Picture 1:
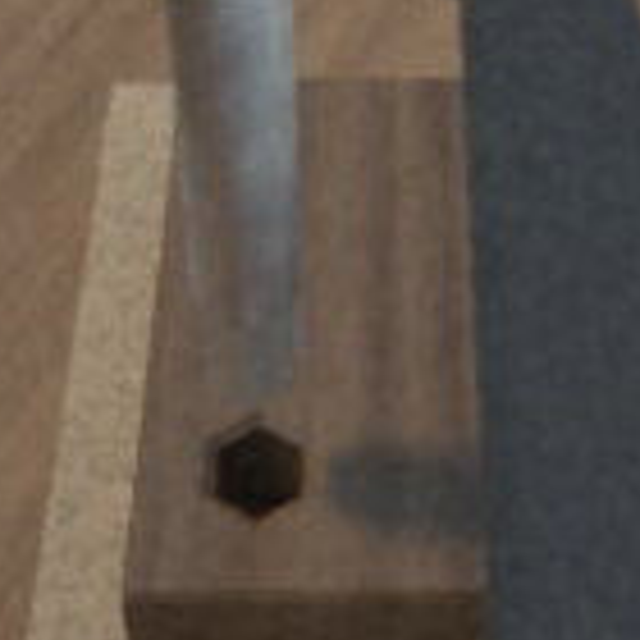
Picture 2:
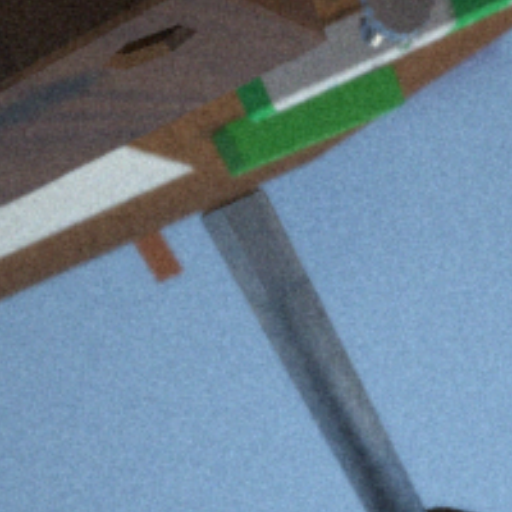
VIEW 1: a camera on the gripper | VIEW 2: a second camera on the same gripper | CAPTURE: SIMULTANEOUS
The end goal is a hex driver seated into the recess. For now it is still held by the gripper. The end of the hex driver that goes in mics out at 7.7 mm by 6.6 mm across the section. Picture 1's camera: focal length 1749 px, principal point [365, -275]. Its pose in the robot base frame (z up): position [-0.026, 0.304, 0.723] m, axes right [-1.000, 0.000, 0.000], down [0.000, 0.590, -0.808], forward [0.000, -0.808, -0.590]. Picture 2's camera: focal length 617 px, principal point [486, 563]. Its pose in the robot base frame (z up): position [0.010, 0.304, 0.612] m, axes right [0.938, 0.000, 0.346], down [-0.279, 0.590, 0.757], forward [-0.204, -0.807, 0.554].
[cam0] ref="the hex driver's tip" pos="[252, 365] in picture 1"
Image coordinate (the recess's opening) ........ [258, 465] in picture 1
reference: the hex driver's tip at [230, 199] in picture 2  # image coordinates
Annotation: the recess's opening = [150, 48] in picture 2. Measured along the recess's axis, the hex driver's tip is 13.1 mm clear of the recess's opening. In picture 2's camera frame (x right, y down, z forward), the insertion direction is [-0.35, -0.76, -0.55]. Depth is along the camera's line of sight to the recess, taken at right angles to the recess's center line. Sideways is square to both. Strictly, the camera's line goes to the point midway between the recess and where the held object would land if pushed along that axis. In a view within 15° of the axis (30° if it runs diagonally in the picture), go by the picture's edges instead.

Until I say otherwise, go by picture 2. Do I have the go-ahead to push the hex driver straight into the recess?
Yes. It's lined up and straight, so guide it straight in.
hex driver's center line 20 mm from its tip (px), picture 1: [241, 186]
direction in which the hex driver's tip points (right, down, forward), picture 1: [0.00, 0.81, 0.59]
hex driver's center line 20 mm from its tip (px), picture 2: [323, 374]
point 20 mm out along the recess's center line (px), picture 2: [266, 266]
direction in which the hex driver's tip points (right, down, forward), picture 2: [-0.35, -0.76, -0.55]
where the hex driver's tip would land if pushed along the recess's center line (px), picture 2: [150, 48]
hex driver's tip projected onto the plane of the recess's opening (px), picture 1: [259, 465]
